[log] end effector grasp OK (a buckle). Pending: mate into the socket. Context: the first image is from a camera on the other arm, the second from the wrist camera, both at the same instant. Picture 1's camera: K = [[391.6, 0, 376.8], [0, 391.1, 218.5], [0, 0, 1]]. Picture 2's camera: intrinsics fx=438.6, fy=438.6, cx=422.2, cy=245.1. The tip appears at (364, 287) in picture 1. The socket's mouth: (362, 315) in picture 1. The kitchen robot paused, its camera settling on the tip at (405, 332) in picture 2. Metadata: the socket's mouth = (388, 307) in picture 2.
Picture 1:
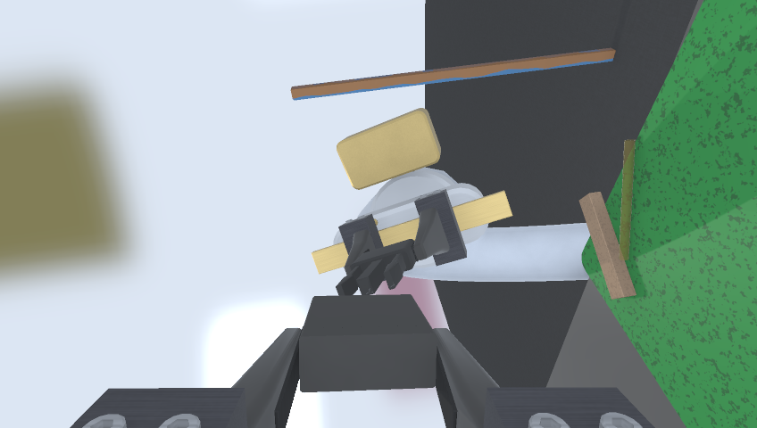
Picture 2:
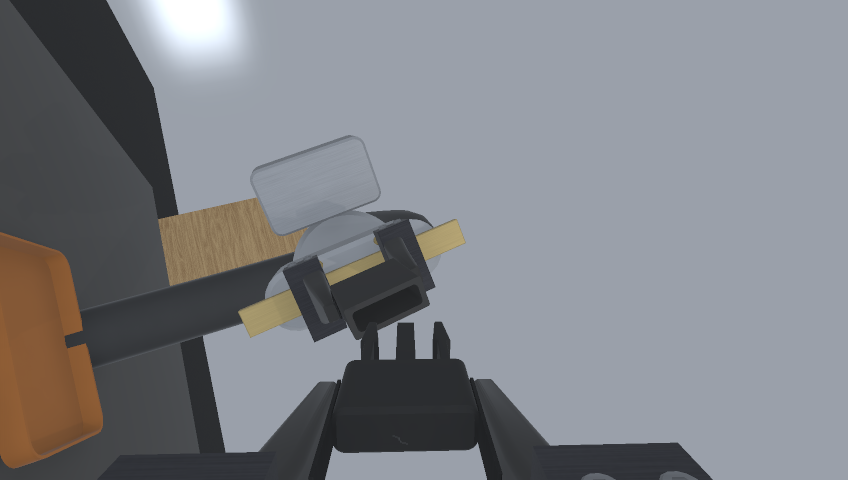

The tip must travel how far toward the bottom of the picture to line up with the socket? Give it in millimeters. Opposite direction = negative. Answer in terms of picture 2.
1.2
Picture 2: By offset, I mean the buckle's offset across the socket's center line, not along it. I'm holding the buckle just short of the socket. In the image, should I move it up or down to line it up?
down
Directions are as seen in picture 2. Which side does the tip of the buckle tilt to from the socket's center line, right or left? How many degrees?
Right, 18 degrees
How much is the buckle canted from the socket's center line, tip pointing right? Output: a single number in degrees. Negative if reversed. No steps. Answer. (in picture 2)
18
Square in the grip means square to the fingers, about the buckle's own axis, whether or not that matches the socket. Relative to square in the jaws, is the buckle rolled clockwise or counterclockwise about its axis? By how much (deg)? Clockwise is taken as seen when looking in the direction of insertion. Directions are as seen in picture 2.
0 degrees
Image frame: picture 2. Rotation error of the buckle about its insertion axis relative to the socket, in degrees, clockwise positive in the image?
+20
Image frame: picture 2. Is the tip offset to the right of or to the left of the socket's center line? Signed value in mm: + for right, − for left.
-2.3
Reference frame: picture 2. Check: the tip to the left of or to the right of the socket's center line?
Left
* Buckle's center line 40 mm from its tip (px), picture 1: (386, 259)
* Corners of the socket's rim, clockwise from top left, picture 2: (351, 313), (416, 283), (423, 302), (359, 333)
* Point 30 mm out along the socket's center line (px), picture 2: (416, 339)
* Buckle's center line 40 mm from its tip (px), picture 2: (405, 410)
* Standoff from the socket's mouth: 26.4 mm
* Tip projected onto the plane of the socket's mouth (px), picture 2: (382, 305)
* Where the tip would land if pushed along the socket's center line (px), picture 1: (368, 309)
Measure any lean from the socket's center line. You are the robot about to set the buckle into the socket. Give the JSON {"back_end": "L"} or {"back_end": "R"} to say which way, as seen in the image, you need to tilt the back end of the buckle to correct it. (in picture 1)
{"back_end": "L"}
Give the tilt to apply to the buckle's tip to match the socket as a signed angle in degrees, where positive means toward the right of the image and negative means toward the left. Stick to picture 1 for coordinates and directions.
+18°
